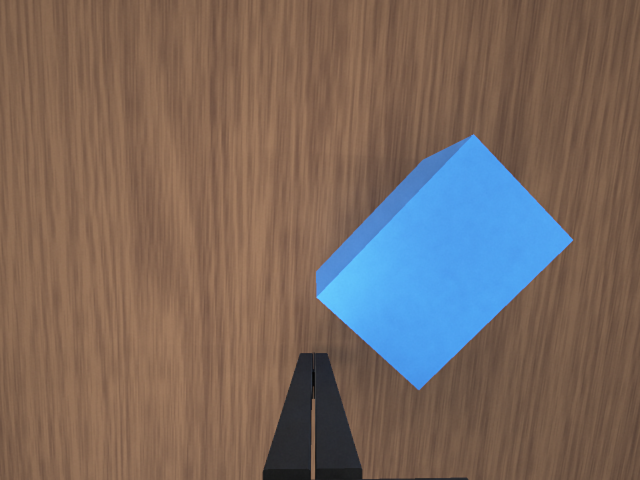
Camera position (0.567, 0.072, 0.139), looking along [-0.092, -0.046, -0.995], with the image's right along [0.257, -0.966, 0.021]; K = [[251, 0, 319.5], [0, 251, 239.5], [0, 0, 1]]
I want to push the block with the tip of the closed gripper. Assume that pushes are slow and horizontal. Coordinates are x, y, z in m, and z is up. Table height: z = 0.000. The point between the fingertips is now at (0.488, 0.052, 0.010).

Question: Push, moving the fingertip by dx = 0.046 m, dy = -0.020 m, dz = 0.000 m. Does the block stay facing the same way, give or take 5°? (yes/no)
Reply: yes

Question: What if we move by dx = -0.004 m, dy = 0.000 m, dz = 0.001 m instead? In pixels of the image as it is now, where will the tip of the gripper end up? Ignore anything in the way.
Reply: (311, 373)

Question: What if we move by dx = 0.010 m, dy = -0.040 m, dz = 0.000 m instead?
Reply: (388, 363)

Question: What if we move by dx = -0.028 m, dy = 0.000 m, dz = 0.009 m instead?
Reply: (299, 424)
